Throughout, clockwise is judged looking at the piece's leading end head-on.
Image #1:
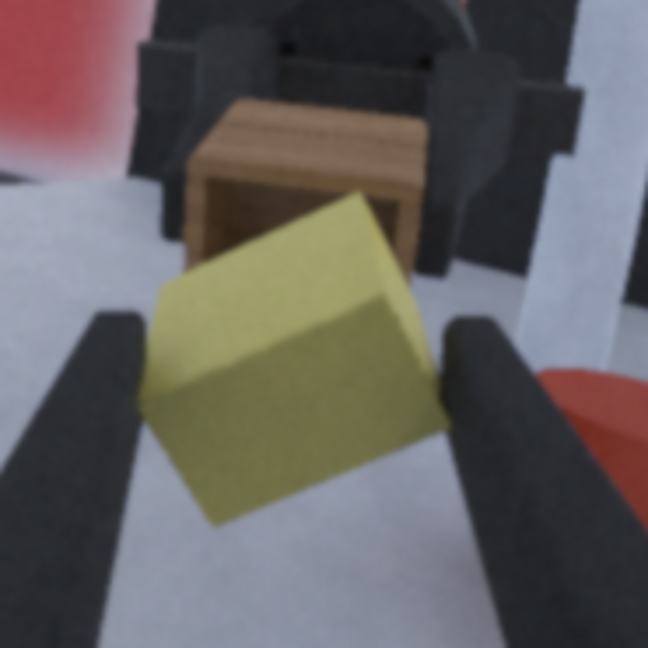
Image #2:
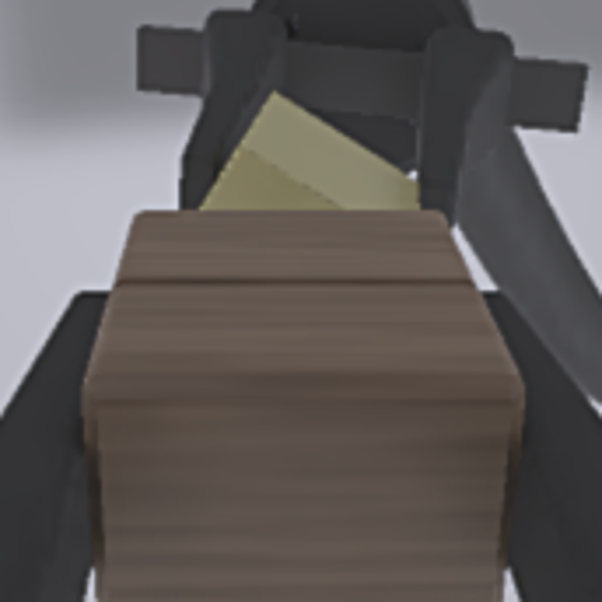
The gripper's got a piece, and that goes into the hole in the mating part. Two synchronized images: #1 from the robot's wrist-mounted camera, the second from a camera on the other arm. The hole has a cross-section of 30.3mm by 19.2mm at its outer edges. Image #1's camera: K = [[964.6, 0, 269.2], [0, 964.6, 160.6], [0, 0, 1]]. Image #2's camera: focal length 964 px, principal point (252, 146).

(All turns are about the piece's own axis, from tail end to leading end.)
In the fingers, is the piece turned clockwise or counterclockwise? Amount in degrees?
Clockwise, 28°
